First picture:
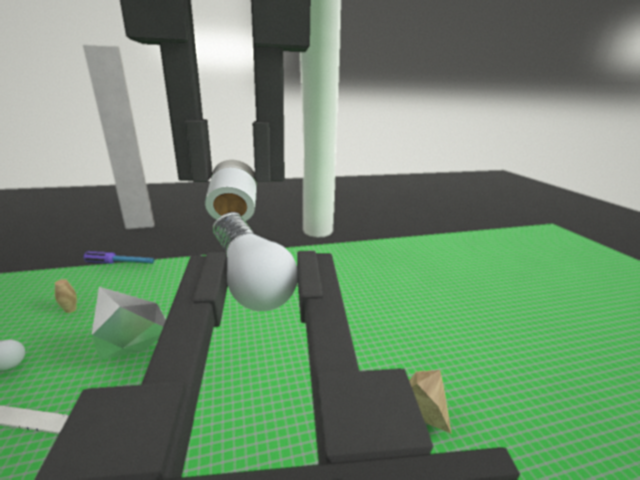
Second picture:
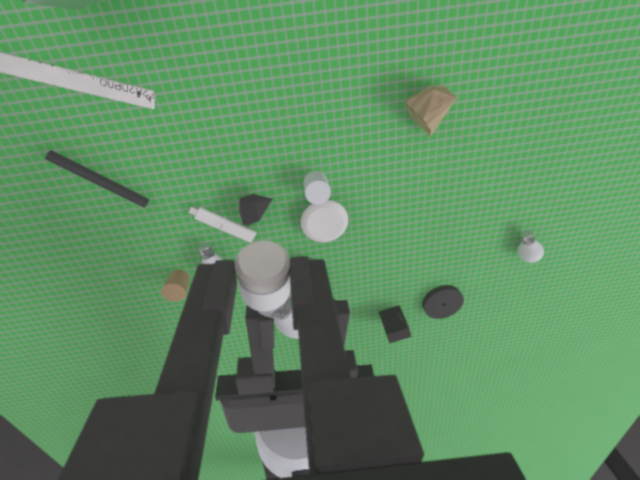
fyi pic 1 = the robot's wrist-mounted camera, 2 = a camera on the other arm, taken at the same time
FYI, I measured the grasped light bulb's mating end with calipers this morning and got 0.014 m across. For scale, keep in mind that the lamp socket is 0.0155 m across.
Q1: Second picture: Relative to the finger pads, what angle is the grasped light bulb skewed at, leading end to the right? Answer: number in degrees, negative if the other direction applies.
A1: -31
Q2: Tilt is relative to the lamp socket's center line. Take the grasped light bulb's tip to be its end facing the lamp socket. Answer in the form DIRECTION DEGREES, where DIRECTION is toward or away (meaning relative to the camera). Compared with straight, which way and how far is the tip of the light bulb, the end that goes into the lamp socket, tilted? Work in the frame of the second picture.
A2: toward 7
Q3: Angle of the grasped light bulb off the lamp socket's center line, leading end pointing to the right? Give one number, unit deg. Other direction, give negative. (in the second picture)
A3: -32
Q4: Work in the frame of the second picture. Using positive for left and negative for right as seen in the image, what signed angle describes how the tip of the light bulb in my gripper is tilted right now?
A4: 32°
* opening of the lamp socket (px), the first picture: [230, 206]
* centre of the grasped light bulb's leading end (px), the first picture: [227, 223]
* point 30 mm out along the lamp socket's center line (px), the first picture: [223, 254]
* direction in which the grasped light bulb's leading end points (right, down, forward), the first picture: [-0.58, -0.70, 0.42]
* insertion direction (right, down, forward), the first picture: [-0.09, -0.71, 0.70]
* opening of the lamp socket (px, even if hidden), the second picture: [265, 288]
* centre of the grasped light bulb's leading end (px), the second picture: [266, 300]
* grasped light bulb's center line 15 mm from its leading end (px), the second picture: [283, 307]
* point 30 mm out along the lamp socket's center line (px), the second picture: [269, 316]
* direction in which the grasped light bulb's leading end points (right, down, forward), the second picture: [-0.44, -0.36, -0.82]
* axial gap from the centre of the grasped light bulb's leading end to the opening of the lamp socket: 11.9 mm
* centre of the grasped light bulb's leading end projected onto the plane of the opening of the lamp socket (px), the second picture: [265, 288]
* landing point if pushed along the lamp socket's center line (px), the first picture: [229, 206]
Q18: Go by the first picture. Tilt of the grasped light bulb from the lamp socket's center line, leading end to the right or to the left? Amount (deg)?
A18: 33° left
